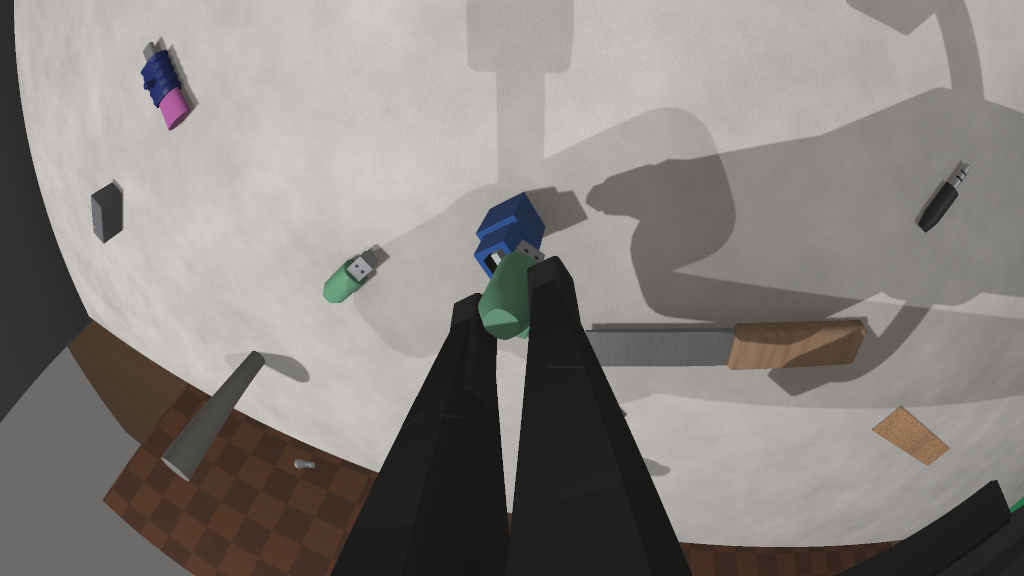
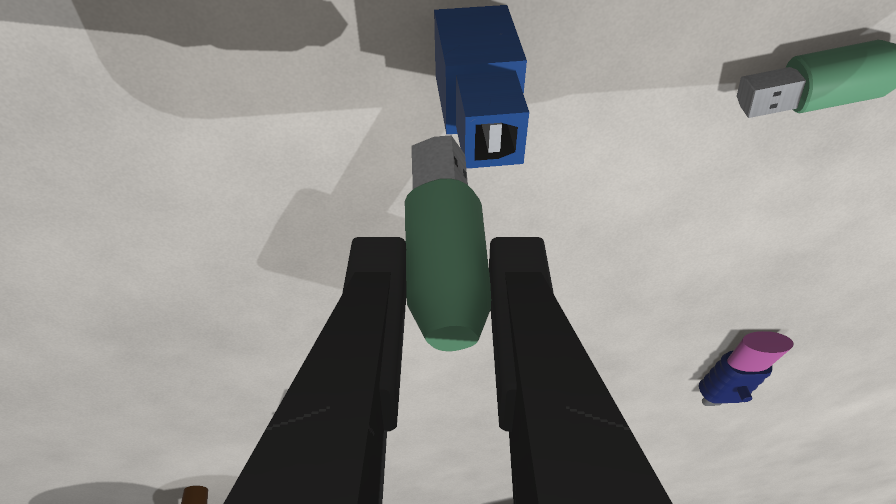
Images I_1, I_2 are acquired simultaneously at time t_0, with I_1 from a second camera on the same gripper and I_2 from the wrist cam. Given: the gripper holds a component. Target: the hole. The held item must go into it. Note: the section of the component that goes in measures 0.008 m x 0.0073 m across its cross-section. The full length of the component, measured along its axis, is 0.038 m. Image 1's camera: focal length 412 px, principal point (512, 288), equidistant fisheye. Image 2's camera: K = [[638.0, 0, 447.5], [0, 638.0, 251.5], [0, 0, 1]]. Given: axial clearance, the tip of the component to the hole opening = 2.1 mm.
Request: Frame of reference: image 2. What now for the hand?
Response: Tilt the component's back end 5° to the right and 5° toward the viewer, pivoting on its leading end. Turn it 27° clockwise, as seen from its back end. Shift the component 10 mm to the right and 2 mm away from the viewer. Then slide it straight in.
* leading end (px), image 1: (527, 255)
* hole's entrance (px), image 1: (498, 263)
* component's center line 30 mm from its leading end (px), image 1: (507, 307)
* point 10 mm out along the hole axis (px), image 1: (491, 281)
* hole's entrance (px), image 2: (495, 141)
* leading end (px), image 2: (440, 151)
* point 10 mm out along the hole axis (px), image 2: (505, 178)
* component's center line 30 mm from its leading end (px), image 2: (449, 294)
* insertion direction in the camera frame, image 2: [-0.12, -0.75, 0.65]
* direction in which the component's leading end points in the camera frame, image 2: [-0.05, -0.82, 0.57]
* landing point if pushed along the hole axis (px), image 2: (438, 143)
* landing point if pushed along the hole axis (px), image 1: (528, 252)

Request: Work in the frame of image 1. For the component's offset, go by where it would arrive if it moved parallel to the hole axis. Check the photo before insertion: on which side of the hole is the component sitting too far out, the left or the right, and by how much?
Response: The right, 7 mm
